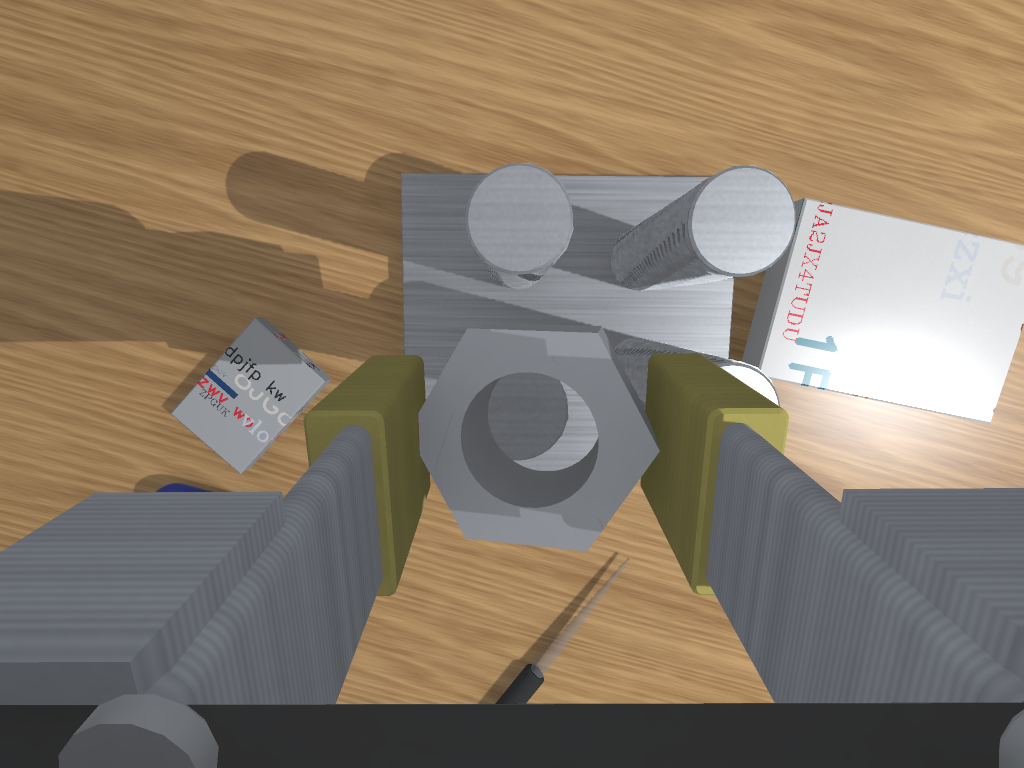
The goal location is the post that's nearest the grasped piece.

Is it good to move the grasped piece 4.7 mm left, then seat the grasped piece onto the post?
No. Swing the grasped piece's back end 11° right, pivoting on its leading end. Then make that move, and slide it straight on.

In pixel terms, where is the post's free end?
(516, 411)

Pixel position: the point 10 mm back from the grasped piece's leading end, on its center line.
(535, 429)

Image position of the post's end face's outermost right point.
(565, 411)

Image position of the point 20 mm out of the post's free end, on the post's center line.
(517, 437)

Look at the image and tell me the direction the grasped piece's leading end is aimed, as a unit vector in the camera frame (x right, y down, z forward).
[0.19, -0.16, 0.97]

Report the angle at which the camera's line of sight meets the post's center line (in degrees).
11

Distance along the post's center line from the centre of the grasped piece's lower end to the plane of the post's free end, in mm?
Can't tell exactly from nearly end-on: roughly 0 to 10 mm. A look from the side would settle it.
